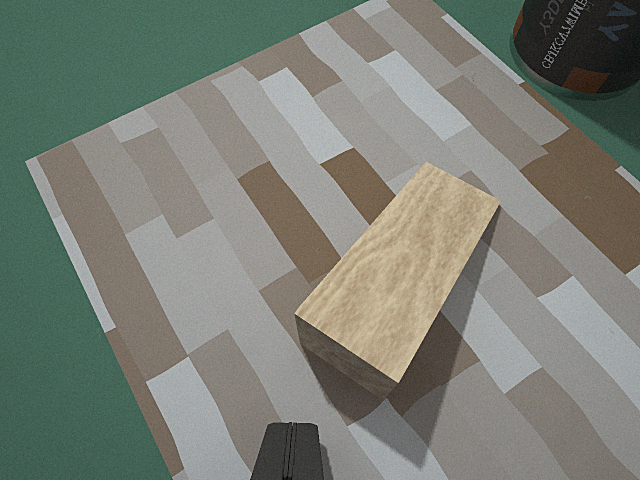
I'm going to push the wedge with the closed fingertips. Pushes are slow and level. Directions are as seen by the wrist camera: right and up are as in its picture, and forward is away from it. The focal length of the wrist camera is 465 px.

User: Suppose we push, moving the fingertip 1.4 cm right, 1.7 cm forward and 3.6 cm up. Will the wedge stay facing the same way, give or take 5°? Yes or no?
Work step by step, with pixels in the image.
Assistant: The push goes from (292, 427) to (333, 308).
In the image, it goes mostly up.
The center of mass is at (393, 284). Projected to the push's height, it's at (391, 289).
The push's line passes left of the center of mass.
Pushing up, left of the center of mass, turns it clockwise.
Answer: No

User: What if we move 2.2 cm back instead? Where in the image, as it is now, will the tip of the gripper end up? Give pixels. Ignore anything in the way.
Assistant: (288, 459)
